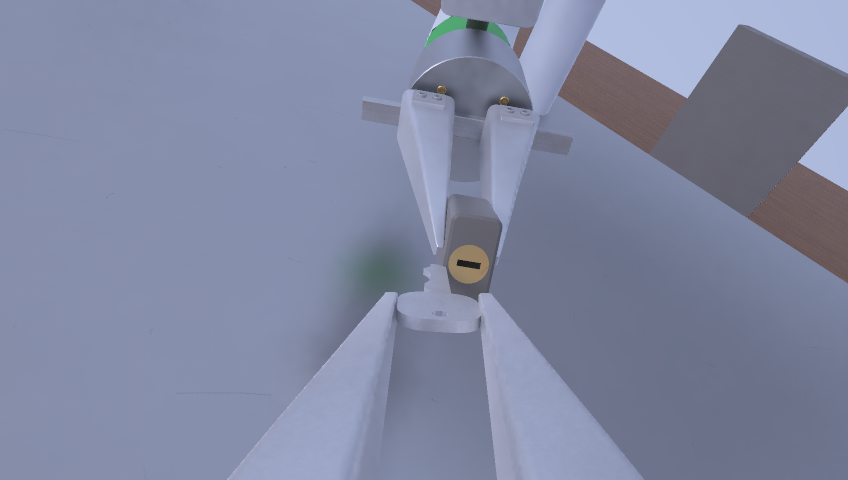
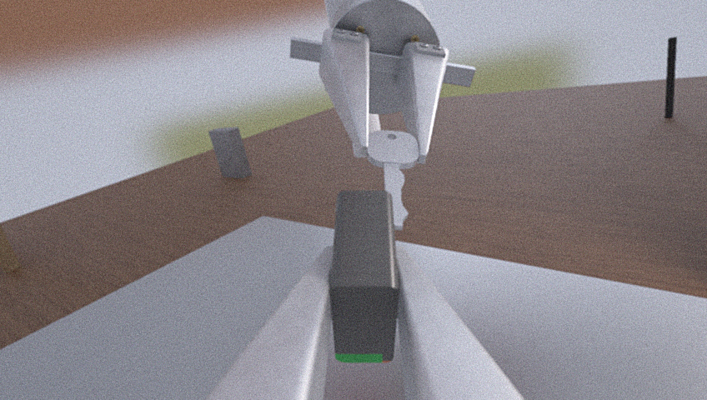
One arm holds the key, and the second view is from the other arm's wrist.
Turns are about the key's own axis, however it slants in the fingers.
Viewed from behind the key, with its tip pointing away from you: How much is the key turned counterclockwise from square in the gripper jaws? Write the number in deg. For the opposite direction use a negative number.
-4.0
